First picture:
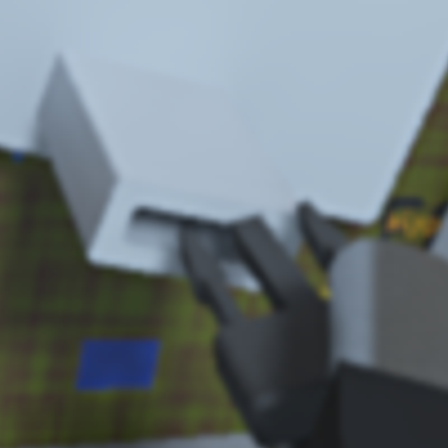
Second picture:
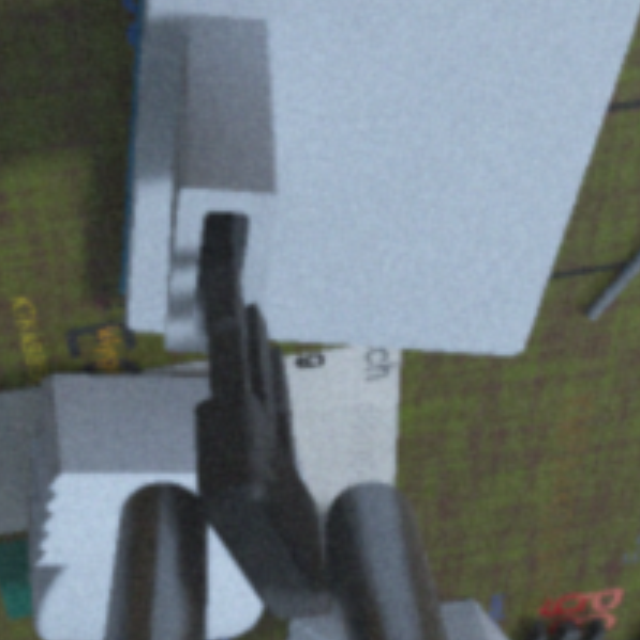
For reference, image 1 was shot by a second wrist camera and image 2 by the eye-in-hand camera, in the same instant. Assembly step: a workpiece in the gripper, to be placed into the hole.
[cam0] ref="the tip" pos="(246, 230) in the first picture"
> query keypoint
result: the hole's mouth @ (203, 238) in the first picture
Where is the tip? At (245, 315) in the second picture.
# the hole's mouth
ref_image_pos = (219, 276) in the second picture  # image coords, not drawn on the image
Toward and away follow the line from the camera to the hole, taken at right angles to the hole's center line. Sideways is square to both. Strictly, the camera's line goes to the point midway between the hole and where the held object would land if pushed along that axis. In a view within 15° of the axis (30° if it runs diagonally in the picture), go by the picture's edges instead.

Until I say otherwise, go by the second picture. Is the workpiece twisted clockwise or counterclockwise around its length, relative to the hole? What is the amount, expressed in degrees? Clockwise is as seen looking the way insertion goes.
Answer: counterclockwise, 27.0°

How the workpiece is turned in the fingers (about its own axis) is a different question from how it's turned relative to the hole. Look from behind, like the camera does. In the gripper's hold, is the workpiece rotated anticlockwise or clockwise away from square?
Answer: It's rotated anticlockwise by 21.7 degrees.

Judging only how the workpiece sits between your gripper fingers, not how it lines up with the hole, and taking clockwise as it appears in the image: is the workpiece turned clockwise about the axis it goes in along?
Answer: No

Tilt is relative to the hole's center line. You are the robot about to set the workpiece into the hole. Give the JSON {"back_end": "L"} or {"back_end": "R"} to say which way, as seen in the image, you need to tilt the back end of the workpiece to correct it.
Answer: {"back_end": "L"}

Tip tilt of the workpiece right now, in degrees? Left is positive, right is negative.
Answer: +2.5°

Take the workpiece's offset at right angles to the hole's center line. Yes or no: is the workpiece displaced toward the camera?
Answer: No

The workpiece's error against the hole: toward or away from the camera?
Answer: Away
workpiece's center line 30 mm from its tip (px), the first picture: (325, 347)
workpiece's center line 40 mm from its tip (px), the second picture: (265, 554)
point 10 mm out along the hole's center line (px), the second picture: (219, 327)
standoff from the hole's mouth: 3 mm
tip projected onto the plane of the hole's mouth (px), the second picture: (244, 301)
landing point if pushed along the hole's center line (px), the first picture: (240, 219)
